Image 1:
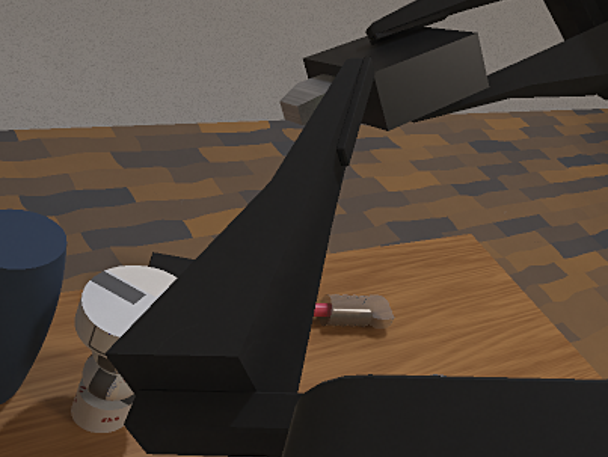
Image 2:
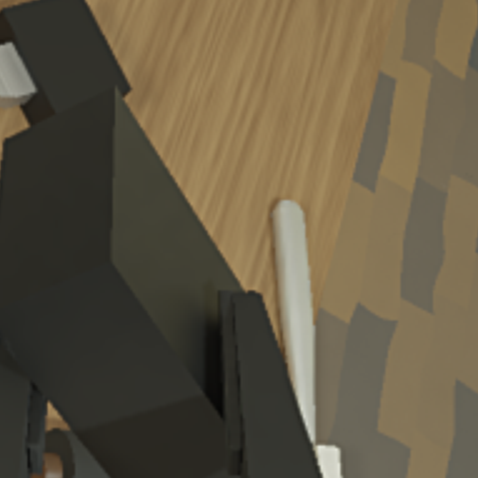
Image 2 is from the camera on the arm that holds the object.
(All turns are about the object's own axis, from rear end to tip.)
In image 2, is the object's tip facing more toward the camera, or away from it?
Away
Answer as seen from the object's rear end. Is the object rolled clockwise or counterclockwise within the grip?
Counterclockwise
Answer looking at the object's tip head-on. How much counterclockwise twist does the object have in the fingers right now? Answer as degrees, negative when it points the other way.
-27.5
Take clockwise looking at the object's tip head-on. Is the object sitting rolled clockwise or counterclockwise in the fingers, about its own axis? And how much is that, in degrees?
Clockwise, 27.5°
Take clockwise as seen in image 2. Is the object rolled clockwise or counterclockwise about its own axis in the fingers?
Counterclockwise
